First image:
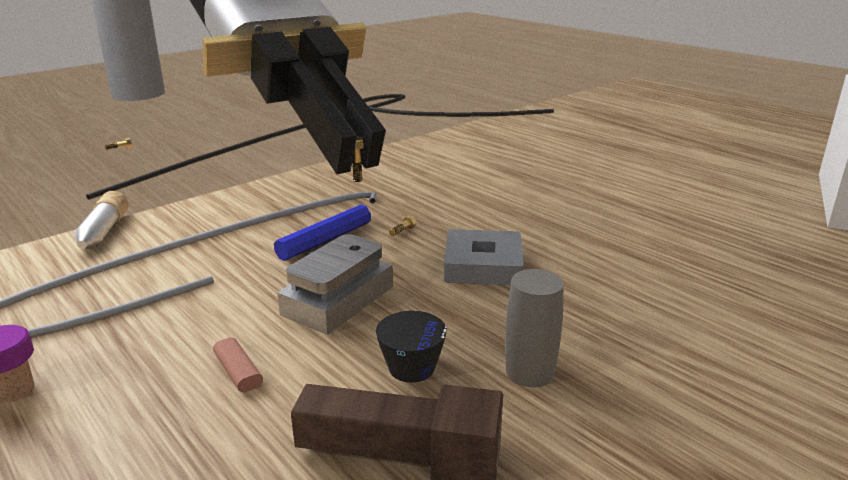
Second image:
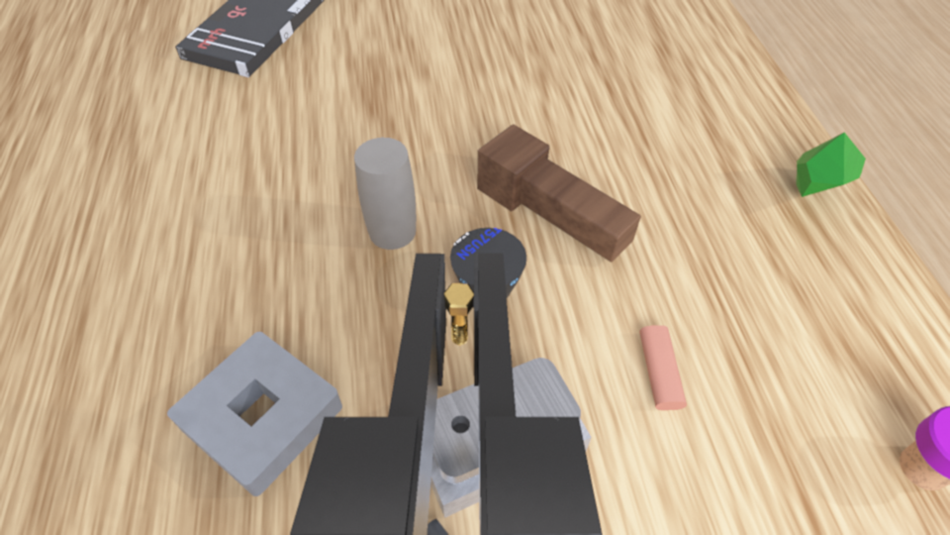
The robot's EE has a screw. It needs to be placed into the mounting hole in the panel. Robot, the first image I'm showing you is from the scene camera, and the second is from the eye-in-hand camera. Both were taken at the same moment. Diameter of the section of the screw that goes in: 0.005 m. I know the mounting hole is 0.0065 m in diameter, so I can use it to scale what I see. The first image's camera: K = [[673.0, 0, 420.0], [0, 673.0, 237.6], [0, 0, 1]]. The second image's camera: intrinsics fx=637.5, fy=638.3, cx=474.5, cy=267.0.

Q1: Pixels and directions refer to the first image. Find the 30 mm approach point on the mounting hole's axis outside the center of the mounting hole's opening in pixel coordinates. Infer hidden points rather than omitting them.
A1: (352, 197)
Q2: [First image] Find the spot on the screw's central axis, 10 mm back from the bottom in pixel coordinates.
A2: (356, 162)
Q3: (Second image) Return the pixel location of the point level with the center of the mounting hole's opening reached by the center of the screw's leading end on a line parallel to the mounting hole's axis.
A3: (461, 401)
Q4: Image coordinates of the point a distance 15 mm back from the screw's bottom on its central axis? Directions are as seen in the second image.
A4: (459, 310)
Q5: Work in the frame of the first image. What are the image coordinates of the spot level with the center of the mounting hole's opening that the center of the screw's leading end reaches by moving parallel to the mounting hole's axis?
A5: (361, 254)
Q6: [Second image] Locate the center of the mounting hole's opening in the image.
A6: (460, 424)
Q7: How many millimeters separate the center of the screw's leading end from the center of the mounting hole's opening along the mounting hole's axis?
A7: 42.0 mm
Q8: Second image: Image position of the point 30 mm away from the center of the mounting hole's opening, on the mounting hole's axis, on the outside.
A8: (459, 383)
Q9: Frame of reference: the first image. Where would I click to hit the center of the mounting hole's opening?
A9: (354, 248)
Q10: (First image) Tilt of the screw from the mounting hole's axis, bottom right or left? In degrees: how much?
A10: 0 degrees
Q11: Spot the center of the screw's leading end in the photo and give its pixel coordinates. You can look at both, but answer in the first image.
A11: (358, 180)
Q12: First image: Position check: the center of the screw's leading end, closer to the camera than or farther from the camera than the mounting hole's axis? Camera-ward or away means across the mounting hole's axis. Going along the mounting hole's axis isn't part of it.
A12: Closer
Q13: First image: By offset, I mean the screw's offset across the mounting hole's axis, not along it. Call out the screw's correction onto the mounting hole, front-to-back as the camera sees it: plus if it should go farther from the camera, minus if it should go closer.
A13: +7.6 mm
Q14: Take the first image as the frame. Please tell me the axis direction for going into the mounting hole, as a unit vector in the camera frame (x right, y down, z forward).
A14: [0.01, 0.89, 0.45]
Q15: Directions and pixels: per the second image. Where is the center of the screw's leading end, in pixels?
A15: (459, 338)
